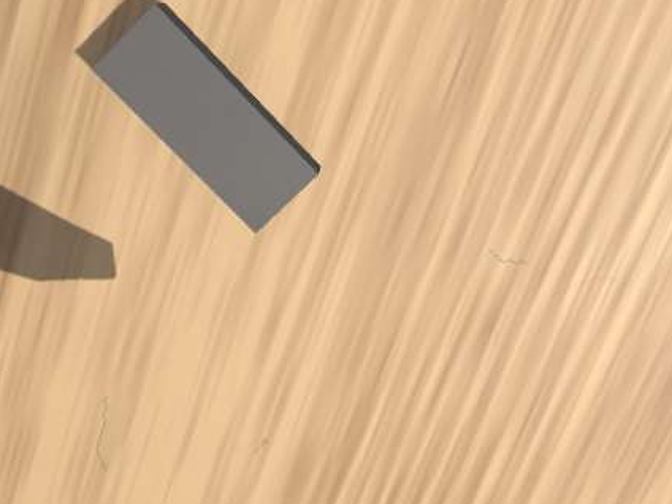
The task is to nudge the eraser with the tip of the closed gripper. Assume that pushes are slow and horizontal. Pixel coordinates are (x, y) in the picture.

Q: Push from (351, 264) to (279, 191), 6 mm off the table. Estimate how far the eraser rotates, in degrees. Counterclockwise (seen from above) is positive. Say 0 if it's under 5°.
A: 0
